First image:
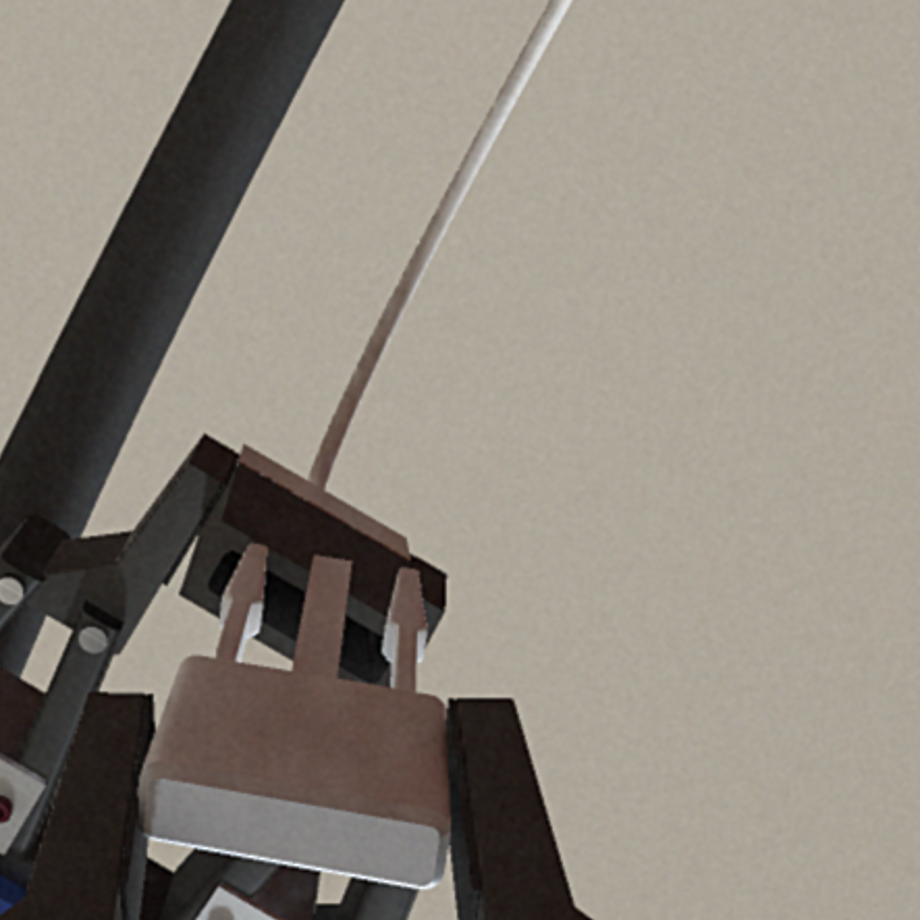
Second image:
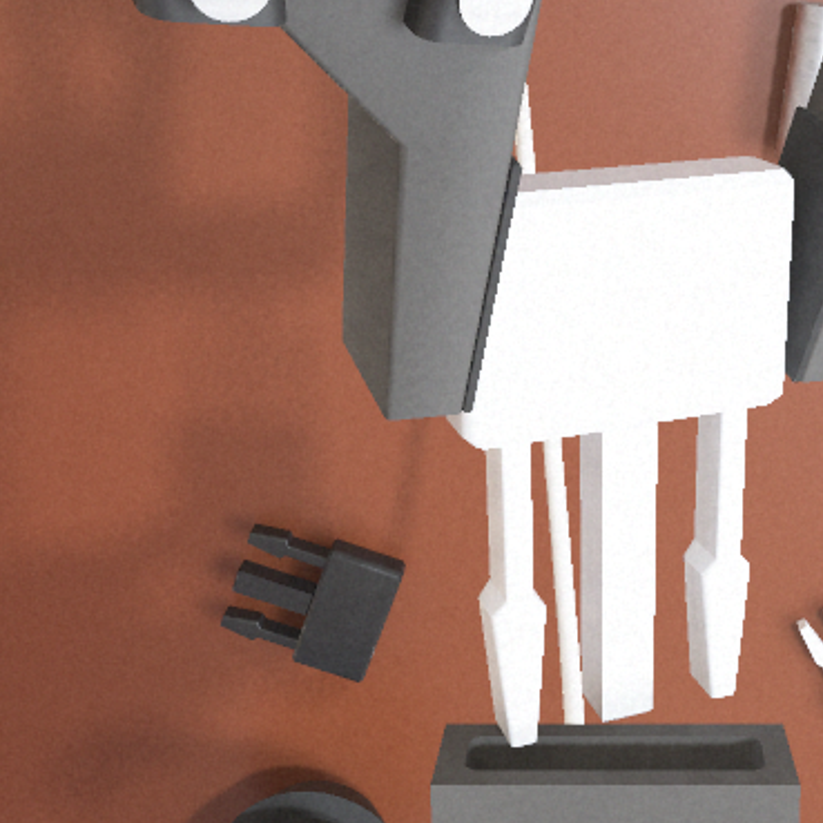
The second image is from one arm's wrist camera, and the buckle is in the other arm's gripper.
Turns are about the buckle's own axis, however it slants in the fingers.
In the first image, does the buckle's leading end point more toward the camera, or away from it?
Away
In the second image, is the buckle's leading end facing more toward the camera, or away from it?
Away
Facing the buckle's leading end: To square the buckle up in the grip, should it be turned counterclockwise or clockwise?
Clockwise
